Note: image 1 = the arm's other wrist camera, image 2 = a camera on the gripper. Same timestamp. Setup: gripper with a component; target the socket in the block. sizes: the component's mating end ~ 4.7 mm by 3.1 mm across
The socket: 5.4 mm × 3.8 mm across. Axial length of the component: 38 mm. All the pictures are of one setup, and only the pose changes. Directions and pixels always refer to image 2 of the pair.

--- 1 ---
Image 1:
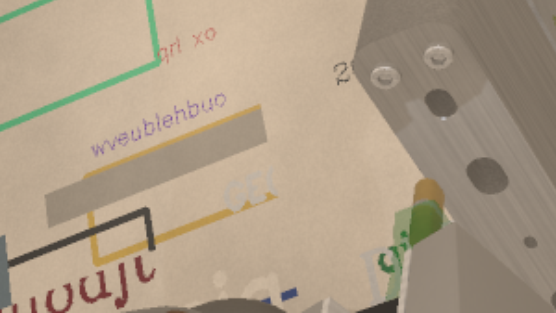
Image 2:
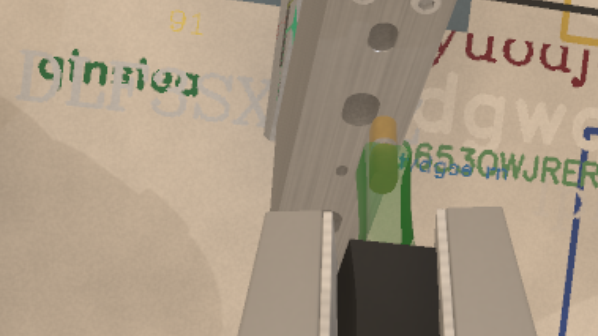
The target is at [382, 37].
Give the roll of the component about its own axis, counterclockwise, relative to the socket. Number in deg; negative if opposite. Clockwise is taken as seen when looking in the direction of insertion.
0
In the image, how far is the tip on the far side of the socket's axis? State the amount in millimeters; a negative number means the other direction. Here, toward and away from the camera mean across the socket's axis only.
-0.1

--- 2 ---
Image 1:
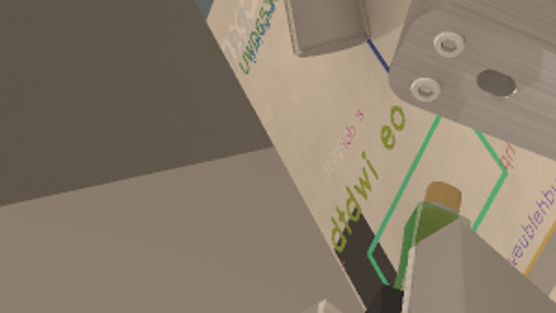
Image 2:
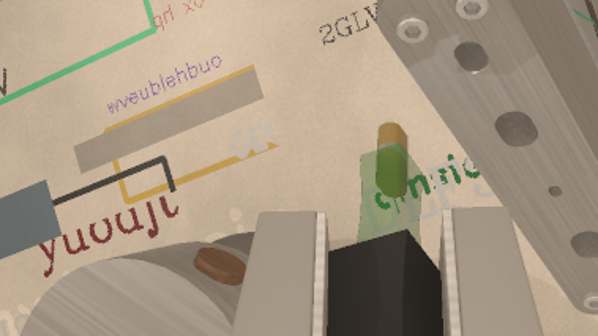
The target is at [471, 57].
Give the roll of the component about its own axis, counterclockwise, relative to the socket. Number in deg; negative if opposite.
-2
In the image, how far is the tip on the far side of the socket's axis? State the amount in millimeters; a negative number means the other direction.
3.3

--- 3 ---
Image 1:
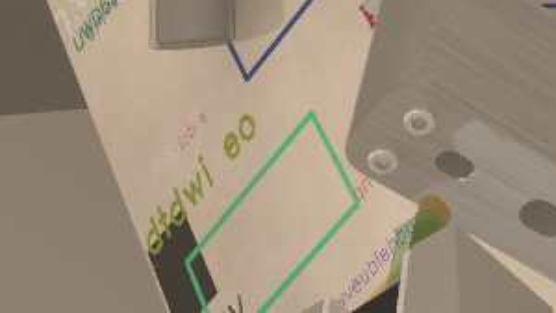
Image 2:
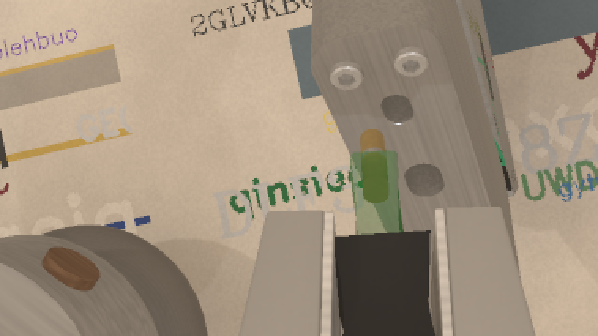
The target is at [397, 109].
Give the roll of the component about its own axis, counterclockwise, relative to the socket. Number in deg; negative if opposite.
-15
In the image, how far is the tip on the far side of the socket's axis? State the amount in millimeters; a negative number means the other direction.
0.8

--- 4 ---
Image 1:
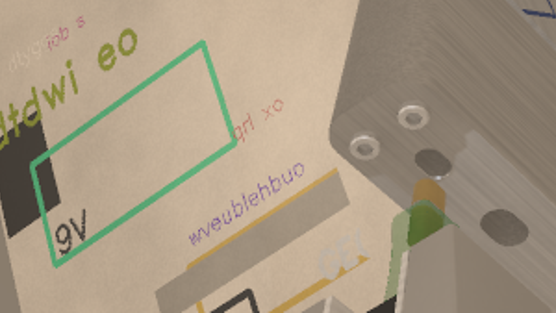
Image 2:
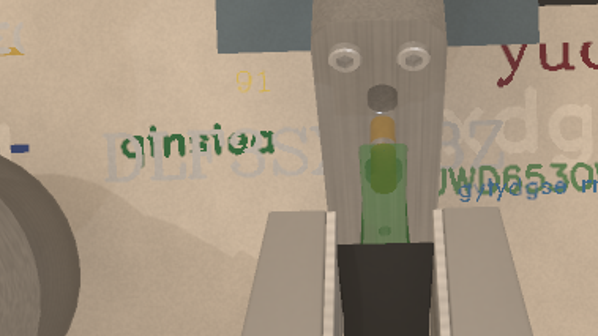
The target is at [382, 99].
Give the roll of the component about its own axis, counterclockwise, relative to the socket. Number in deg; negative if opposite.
0
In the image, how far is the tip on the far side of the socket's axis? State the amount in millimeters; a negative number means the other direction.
0.0
